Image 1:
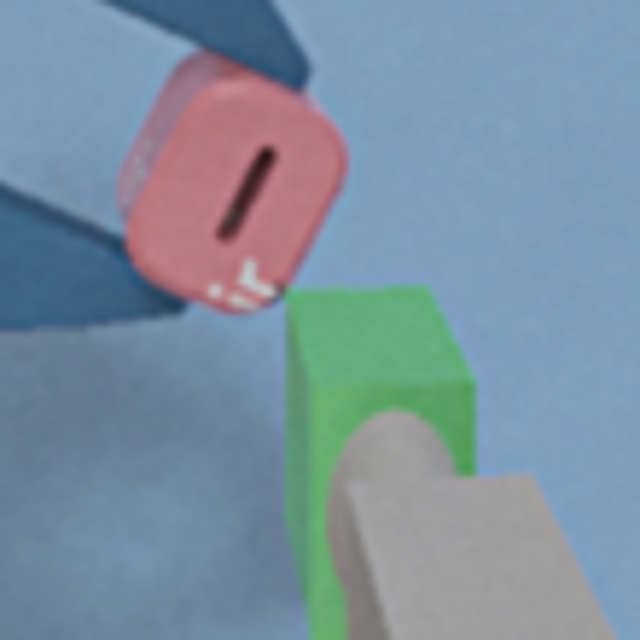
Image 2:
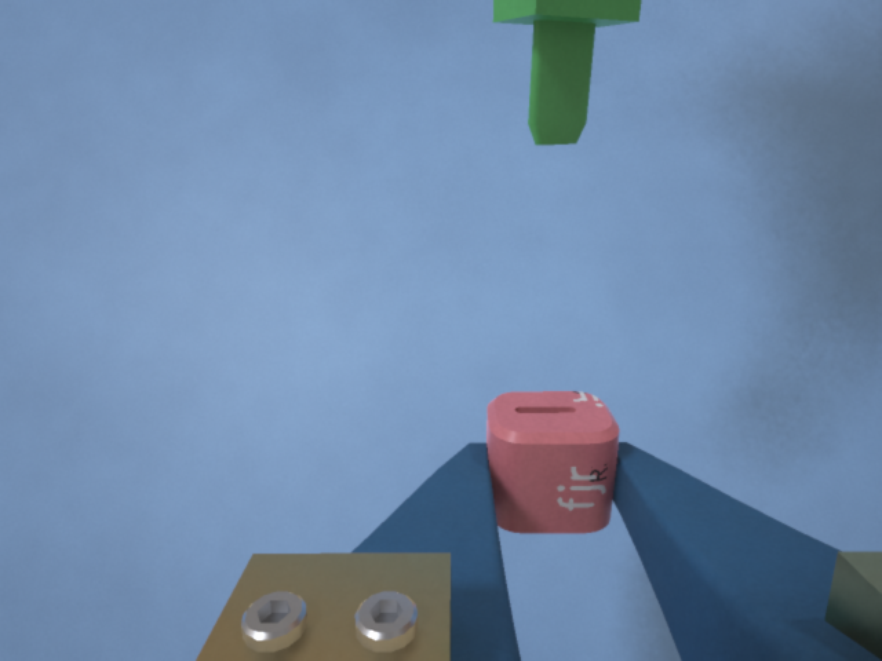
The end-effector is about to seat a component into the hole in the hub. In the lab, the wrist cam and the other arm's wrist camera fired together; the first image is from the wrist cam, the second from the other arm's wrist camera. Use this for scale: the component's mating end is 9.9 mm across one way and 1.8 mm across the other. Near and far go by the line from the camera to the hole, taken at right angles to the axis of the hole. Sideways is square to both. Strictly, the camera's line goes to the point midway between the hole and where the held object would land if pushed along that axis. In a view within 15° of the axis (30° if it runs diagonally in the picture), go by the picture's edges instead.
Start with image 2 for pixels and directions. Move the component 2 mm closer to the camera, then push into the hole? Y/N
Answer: No. Swing the component's rear end 3° farther from the camera, pivoting on its tip. Turn it 28° clockwise, as seen from its rear end. Then make that move, and guide it straight in.
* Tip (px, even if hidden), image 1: (334, 339)
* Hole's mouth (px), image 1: (246, 195)
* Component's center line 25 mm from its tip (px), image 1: (372, 452)
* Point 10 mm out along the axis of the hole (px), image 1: (260, 222)
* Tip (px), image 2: (556, 144)
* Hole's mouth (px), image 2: (545, 409)
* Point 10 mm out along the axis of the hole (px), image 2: (548, 354)
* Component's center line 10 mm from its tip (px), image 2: (562, 67)
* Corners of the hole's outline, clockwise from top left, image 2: (514, 407), (574, 406), (576, 412), (516, 413)
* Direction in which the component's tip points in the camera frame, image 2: [0.00, 0.92, 0.39]
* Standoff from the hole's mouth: 42 mm
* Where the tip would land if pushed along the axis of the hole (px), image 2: (543, 405)
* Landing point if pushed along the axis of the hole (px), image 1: (262, 202)

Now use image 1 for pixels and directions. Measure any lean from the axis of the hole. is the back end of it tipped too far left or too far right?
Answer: left

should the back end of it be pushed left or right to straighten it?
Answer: right

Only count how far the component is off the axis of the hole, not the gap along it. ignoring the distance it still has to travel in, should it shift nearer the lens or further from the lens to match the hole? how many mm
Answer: nearer the lens, 1 mm
